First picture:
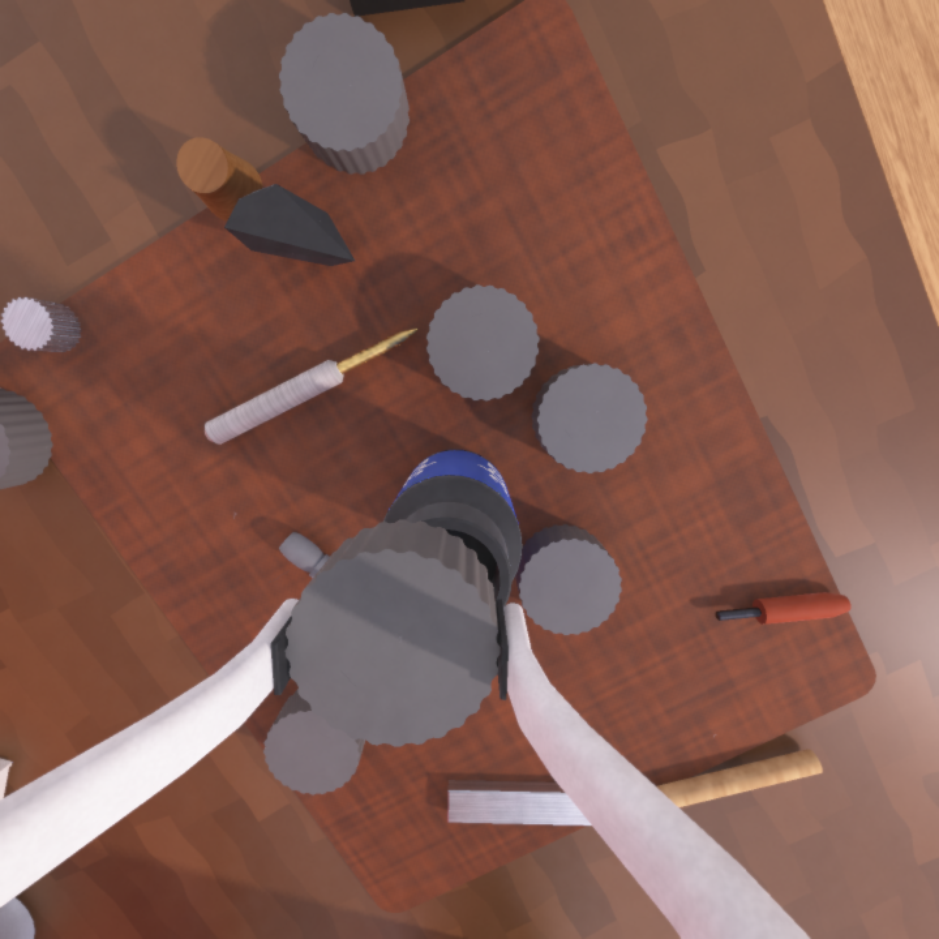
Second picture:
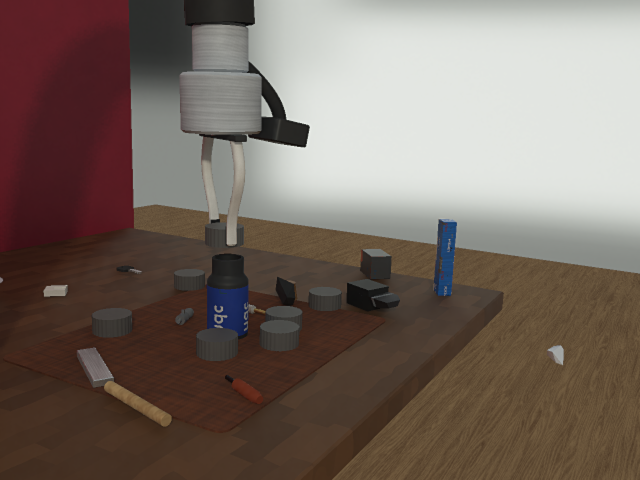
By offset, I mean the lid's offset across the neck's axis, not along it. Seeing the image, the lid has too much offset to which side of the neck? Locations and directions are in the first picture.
The left

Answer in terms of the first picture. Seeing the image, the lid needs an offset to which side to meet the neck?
The right

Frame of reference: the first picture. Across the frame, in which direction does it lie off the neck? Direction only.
left

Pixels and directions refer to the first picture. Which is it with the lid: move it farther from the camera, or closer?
Move it closer to the camera, 2.1 mm.

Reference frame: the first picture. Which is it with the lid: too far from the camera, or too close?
Too far from the camera, 2.1 mm.

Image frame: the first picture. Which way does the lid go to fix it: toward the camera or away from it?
Toward the camera, 2.1 mm.
